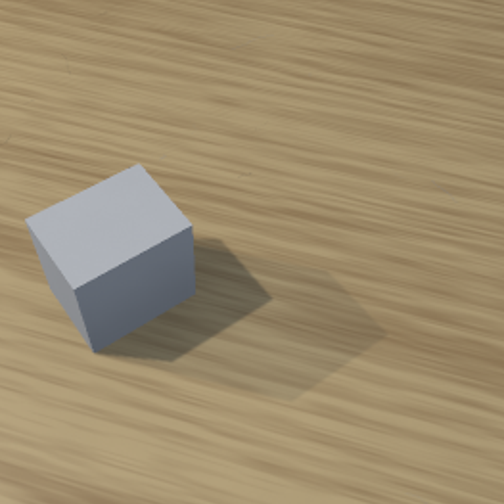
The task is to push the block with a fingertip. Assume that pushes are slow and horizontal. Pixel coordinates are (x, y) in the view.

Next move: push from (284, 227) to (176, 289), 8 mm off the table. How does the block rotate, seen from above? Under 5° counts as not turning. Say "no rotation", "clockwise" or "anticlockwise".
clockwise
